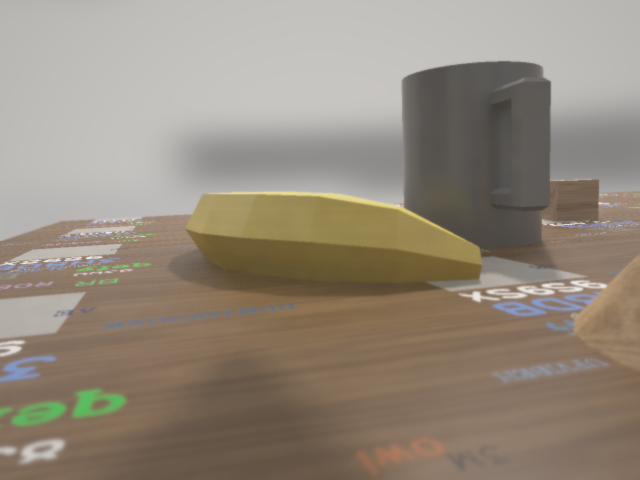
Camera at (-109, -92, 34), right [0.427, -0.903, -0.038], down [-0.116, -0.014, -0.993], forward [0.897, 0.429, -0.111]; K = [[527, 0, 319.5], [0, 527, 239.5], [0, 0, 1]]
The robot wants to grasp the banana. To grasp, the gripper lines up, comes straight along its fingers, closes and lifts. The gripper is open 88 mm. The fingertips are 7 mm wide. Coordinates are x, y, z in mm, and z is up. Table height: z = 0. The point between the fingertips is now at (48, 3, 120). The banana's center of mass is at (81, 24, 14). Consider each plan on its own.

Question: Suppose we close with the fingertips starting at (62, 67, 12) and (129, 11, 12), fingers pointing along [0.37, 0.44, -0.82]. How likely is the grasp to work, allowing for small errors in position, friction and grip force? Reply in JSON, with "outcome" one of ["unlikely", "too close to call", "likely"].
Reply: {"outcome": "likely"}

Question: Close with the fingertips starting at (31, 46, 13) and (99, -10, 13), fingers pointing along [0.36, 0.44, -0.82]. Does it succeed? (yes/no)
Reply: yes
